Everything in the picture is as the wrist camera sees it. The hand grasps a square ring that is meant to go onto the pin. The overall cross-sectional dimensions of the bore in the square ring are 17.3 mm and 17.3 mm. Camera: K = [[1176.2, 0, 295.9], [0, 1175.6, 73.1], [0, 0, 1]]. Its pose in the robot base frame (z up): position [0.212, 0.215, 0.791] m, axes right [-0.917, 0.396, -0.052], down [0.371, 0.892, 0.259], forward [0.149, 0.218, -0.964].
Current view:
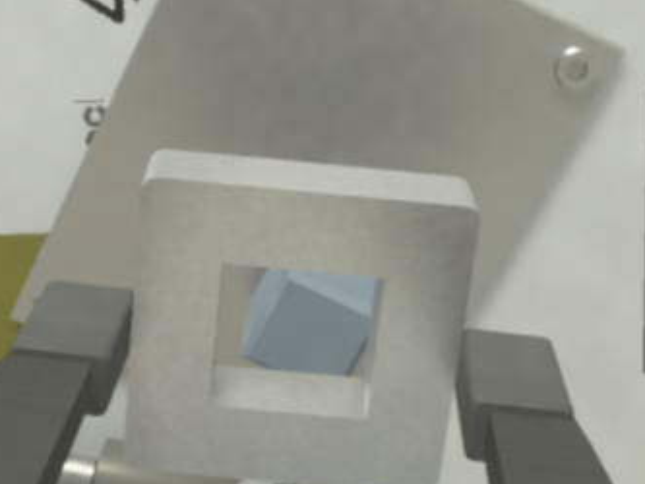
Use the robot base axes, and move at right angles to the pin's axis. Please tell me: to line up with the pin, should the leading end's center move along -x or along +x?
+x
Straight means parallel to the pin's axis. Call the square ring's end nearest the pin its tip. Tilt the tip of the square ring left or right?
Right
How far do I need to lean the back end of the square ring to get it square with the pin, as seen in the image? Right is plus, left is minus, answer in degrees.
-3°
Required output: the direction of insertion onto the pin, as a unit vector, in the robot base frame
[0.00, 0.00, -1.00]
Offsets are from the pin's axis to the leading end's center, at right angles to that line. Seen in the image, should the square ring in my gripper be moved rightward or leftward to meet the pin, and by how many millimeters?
Rightward, 2.3 mm
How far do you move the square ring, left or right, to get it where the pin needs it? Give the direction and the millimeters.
2.3 mm right
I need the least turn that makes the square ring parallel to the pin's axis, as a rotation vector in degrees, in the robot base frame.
[3, 2, 0]
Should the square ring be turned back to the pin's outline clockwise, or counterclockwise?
clockwise
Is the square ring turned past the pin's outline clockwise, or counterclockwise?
counterclockwise
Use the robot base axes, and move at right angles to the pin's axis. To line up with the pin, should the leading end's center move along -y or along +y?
+y
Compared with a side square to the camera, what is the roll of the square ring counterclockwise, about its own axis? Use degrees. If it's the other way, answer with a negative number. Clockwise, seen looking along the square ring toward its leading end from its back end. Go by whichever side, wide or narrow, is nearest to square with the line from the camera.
-5
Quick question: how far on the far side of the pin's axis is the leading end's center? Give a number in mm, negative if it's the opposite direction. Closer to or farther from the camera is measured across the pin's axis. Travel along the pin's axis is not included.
-16.8
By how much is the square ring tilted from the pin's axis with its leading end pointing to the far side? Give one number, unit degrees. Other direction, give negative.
-2
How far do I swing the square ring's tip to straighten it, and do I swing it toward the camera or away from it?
2°, away from the camera
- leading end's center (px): (296, 305)
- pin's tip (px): (311, 338)
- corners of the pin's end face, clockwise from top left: (289, 279), (375, 319), (332, 395), (247, 356)
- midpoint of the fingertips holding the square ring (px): (295, 336)
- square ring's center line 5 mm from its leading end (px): (295, 327)
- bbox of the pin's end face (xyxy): [247, 279, 375, 395]
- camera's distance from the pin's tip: 16.6 cm
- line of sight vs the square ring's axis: 29 degrees
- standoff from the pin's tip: 24.4 mm
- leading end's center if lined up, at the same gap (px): (302, 436)
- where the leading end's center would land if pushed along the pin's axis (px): (305, 223)
